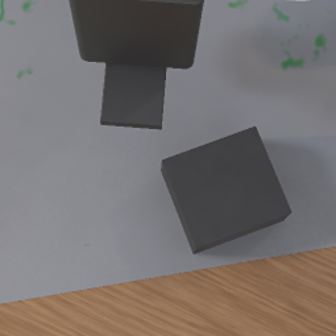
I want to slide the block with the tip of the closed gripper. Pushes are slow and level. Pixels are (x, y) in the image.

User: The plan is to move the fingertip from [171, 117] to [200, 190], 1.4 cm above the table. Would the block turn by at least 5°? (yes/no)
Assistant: yes
